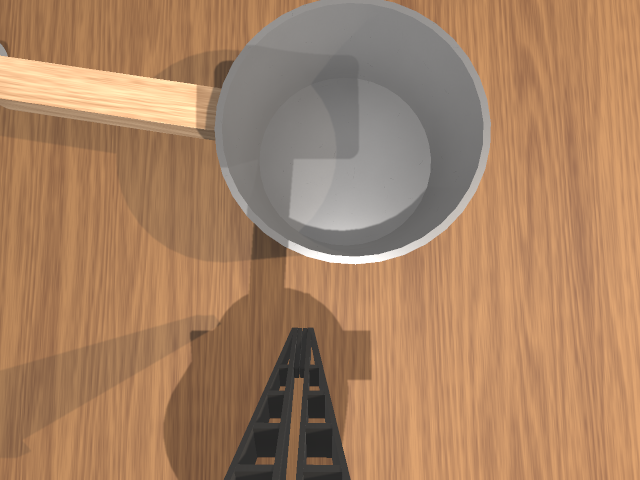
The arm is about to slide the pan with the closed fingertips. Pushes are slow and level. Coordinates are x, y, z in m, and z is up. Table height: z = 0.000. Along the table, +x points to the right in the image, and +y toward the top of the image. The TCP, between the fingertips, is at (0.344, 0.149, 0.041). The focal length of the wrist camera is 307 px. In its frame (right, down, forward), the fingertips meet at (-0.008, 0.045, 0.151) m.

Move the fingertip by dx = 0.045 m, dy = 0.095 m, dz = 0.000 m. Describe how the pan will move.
It slides, and turns counterclockwise by about 30° (seen from above).

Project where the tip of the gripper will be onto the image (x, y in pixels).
(391, 144)
